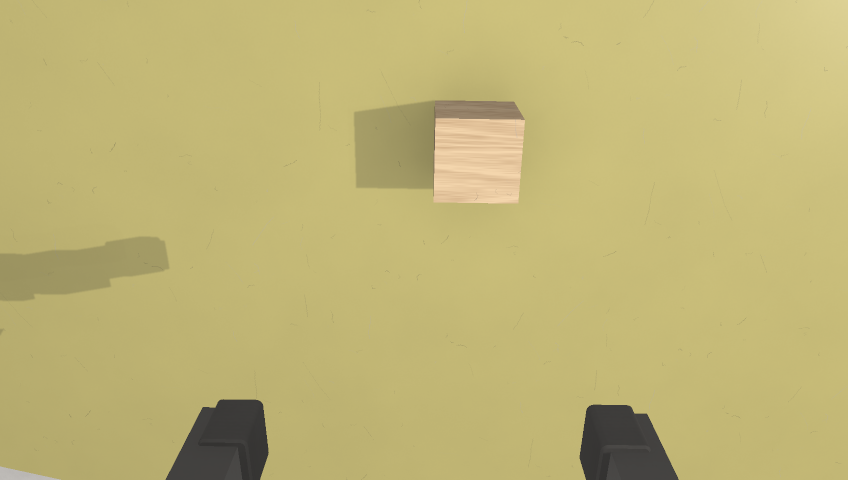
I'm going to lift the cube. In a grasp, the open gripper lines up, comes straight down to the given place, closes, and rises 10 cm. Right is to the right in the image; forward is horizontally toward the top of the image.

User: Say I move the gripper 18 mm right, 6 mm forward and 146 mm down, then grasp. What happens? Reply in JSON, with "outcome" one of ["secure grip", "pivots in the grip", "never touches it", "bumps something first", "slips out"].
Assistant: {"outcome": "secure grip"}

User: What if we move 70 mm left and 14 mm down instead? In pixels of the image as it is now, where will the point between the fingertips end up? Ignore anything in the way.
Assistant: [155, 391]
